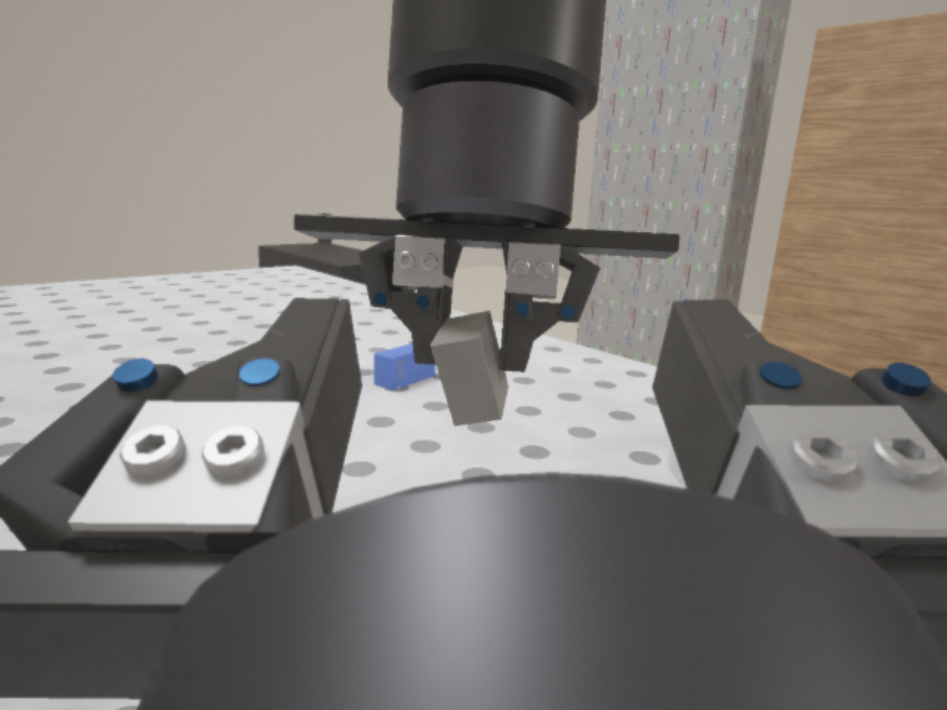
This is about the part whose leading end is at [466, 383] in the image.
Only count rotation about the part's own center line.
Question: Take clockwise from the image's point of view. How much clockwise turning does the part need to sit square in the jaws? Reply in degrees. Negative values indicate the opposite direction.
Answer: 15
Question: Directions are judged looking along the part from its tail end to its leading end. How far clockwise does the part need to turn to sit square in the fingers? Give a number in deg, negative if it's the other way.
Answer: -15
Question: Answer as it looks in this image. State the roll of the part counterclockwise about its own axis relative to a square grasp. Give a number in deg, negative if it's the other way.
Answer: 15
